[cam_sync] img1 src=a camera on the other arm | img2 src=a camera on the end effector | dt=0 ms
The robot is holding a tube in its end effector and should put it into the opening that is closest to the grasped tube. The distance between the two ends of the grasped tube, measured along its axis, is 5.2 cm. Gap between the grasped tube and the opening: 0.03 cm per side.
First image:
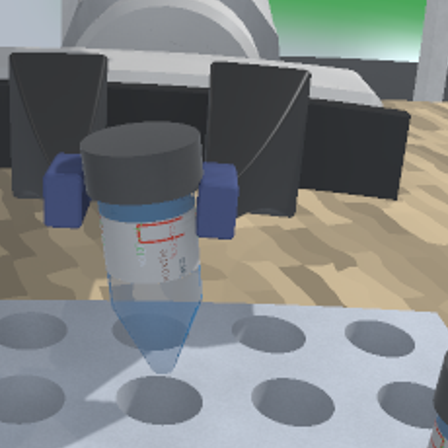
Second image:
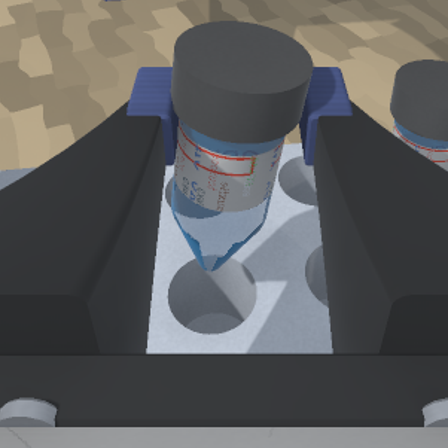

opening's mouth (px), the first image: [159, 399]
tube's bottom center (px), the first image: [163, 368]
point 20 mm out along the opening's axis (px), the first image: [164, 322]
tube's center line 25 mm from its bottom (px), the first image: [153, 265]
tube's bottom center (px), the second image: [210, 261]
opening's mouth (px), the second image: [212, 291]
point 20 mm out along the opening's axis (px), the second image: [209, 230]
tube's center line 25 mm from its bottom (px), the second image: [224, 176]
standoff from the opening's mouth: 8.9 mm
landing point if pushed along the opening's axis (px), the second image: [211, 287]
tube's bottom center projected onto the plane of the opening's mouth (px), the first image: [160, 401]

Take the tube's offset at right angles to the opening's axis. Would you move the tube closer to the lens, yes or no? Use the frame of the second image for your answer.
Yes

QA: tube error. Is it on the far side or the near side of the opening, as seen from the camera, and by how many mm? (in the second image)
Far side, 1.0 mm

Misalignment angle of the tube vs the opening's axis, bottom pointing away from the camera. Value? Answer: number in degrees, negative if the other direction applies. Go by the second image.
0

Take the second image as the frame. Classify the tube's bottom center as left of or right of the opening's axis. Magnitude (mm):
0.2 mm left

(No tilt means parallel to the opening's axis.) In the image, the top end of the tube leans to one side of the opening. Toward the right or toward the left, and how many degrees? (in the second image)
Toward the right, 8°

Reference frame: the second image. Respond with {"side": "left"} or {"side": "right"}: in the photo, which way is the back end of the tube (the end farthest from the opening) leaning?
{"side": "right"}
